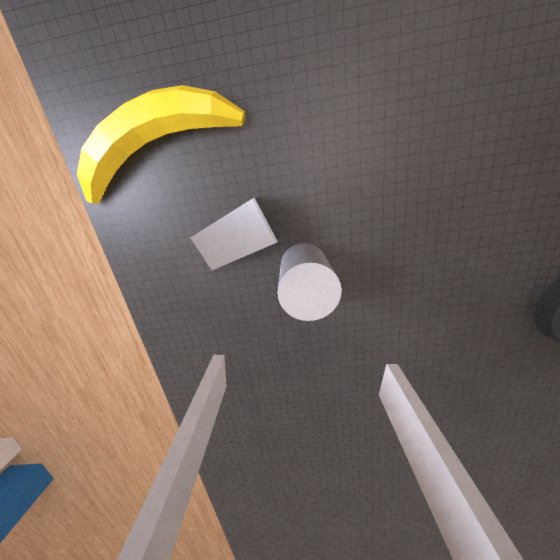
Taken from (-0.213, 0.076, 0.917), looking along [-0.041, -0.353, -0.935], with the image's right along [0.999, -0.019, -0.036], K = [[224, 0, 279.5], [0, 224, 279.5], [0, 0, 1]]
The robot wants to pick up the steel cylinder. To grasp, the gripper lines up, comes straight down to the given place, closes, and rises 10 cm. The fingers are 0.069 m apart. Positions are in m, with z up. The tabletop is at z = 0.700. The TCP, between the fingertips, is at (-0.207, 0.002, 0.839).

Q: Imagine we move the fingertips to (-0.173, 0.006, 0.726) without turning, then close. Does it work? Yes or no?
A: No
